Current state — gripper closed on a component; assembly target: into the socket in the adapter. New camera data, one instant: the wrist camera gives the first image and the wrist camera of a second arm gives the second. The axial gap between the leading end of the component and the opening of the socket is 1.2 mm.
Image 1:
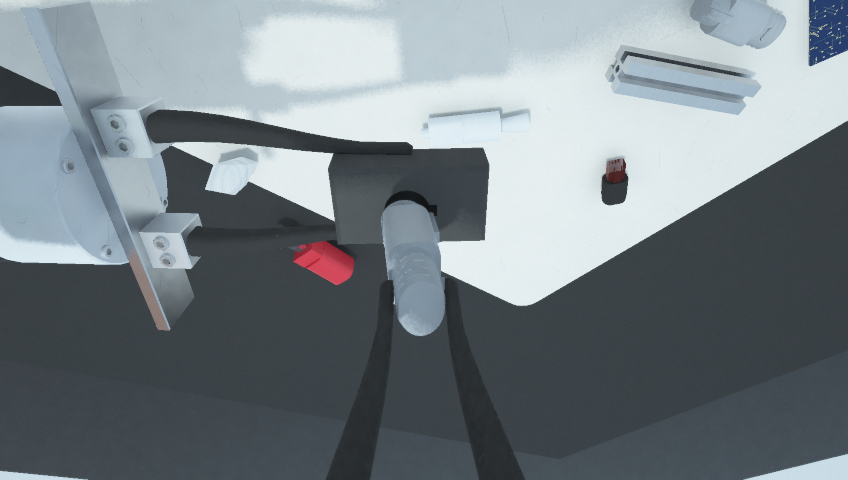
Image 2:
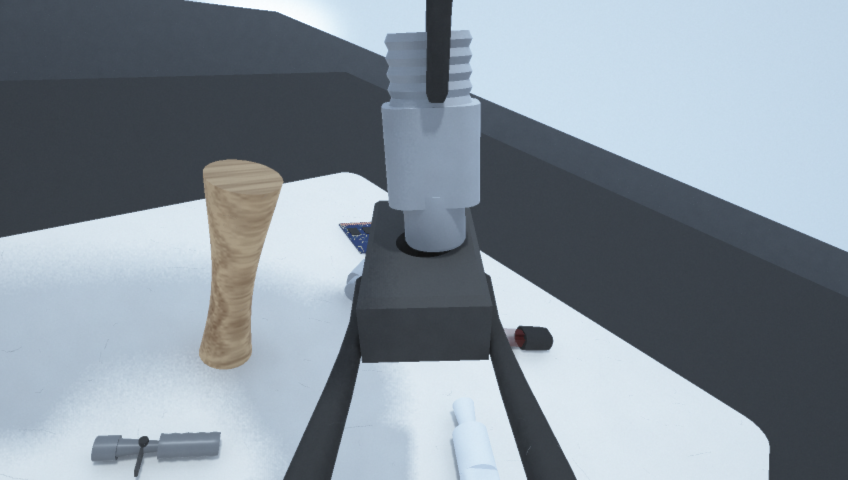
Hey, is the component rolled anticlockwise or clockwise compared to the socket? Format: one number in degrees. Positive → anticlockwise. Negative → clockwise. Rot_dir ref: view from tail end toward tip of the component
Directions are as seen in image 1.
0

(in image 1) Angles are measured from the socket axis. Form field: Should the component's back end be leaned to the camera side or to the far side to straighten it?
The back end should be leaned 2° to the far side.

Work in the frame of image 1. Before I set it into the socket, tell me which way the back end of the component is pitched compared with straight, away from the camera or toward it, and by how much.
Toward the camera by 2°

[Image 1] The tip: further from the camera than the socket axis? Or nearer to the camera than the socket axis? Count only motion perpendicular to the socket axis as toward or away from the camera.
Further

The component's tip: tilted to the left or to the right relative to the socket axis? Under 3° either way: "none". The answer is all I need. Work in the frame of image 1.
Left

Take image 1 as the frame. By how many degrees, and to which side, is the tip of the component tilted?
6° to the left
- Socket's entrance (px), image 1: (407, 211)
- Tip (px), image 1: (403, 219)
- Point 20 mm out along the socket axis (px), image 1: (406, 242)
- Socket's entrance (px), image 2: (425, 241)
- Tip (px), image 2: (435, 239)
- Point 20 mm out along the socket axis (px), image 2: (424, 170)
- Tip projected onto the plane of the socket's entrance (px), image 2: (435, 243)
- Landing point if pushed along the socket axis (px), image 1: (403, 217)

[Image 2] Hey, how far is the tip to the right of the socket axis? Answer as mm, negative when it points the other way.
2.5

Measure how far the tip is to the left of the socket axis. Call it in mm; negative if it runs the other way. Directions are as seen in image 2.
-2.5
